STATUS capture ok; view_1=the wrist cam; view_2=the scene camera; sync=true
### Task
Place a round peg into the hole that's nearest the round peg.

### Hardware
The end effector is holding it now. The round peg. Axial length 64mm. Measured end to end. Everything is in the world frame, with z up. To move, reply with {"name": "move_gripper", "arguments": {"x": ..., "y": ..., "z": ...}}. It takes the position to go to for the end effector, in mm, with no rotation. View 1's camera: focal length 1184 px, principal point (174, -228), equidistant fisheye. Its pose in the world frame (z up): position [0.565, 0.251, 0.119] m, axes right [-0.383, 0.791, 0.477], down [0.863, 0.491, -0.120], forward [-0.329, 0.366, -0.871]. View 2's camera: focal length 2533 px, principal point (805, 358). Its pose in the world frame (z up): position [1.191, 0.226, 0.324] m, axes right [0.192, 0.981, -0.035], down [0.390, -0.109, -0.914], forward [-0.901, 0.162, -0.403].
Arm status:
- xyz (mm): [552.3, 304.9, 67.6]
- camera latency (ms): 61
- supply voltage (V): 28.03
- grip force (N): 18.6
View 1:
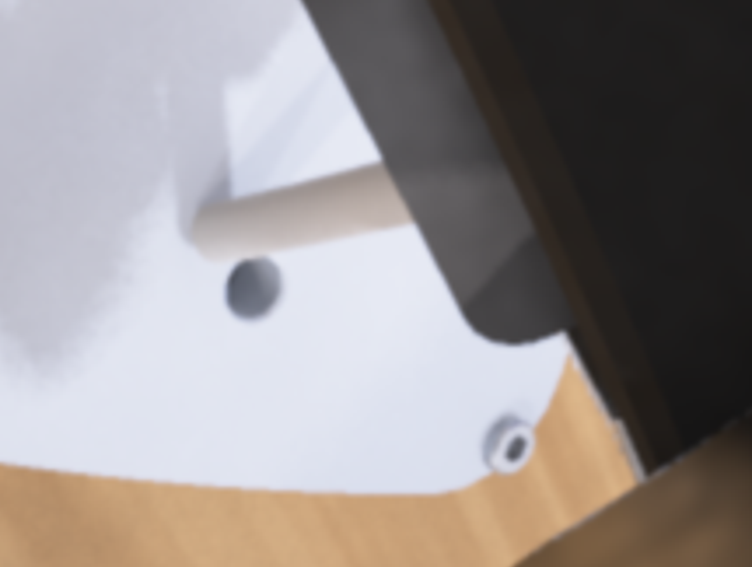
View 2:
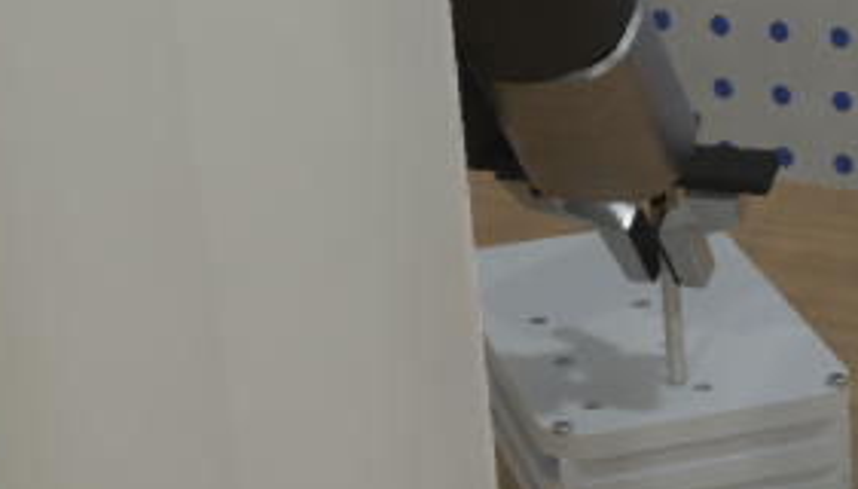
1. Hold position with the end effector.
{"name": "move_gripper", "arguments": {"x": 552.3, "y": 304.9, "z": 67.6}}
